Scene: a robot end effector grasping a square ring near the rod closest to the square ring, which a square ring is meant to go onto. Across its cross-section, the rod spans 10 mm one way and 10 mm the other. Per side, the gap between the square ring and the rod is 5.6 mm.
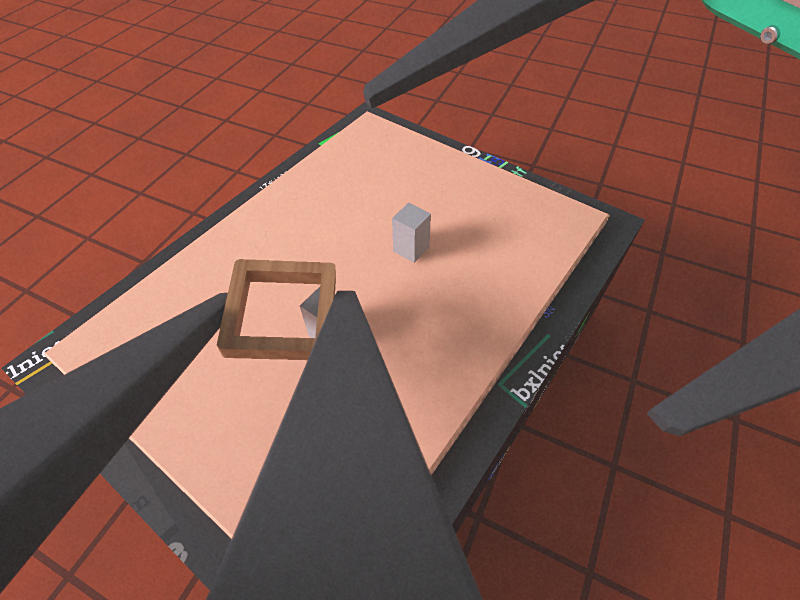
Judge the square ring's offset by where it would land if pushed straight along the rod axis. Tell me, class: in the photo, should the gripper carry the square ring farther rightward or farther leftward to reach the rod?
It should carry it farther rightward.
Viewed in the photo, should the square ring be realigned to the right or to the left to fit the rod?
Right
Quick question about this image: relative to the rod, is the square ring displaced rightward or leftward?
It's displaced leftward.
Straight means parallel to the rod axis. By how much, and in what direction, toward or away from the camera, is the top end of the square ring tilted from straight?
5° toward the camera
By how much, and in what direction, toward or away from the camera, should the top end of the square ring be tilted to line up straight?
5° away from the camera
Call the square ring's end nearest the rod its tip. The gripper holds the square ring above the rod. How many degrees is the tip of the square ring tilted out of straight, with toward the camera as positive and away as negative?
-5°
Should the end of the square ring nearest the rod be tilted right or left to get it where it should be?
right
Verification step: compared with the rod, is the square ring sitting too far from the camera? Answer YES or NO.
NO
